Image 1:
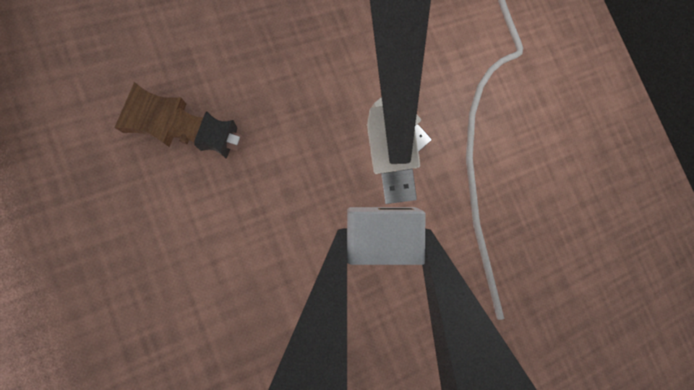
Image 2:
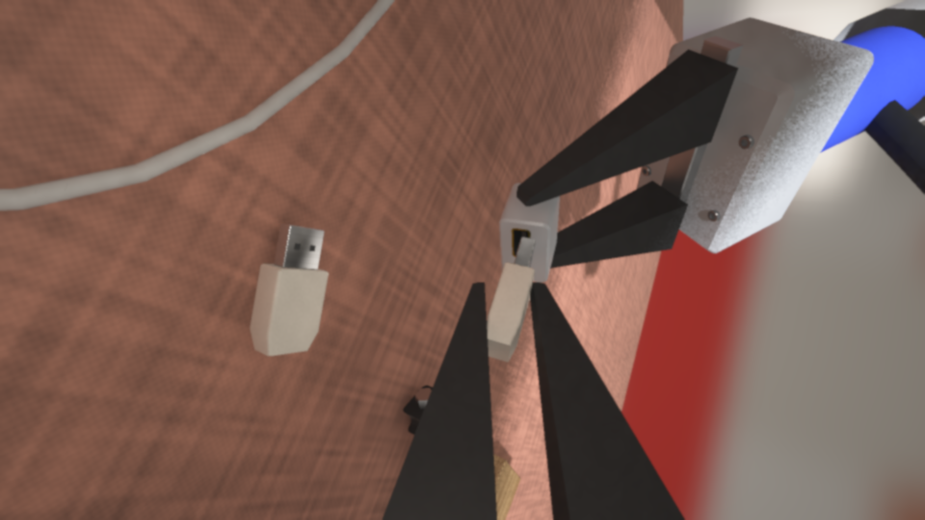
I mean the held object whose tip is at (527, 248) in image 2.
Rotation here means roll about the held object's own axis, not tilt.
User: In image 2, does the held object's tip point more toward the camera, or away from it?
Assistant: Away

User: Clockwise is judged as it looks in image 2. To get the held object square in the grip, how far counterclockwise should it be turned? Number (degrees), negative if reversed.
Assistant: -3
